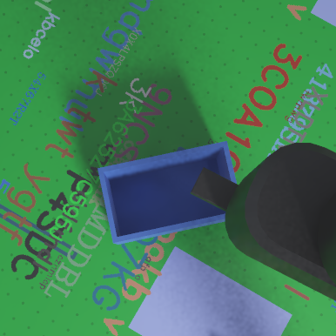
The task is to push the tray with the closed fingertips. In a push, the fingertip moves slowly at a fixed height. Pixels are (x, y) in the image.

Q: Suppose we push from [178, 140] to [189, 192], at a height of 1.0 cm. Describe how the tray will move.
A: It slides, and turns clockwise by about 35° (seen from above).

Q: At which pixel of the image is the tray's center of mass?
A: [169, 195]

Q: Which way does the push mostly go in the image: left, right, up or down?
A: down
